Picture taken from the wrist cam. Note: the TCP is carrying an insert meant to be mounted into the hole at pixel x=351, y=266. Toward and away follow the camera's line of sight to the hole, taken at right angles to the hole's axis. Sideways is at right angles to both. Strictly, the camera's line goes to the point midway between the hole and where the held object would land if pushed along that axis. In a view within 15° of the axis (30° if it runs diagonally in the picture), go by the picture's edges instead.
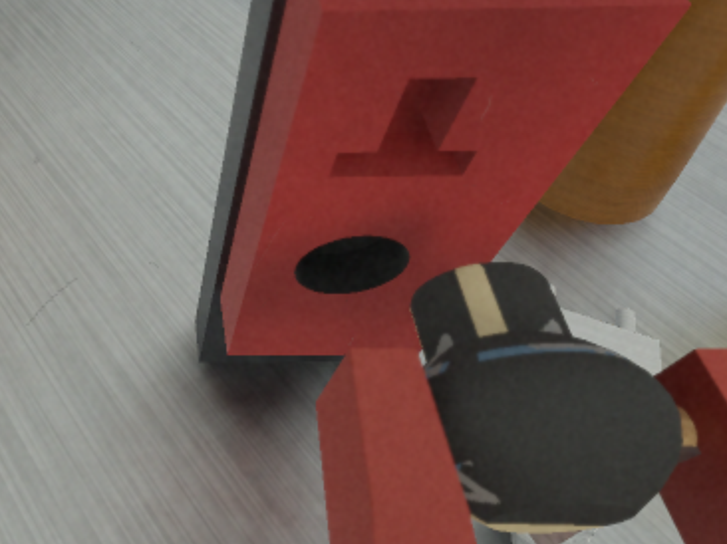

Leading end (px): [475, 292]
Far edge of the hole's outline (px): [361, 291]
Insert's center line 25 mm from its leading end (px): [542, 475]
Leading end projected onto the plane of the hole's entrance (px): [436, 195]
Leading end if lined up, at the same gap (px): [375, 356]

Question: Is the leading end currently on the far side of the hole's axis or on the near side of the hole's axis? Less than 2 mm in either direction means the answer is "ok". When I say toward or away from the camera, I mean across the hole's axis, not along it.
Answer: Near side

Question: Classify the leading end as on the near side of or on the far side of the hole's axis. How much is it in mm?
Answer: Near side, 16.2 mm

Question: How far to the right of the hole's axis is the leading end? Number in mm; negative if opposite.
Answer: +16.9

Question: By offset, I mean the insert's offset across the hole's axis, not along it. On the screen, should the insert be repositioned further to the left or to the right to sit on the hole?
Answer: It should be repositioned further to the left.

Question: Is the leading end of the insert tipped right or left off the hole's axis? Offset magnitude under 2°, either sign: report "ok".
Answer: ok

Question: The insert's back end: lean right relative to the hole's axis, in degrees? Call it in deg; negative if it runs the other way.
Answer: -1.3
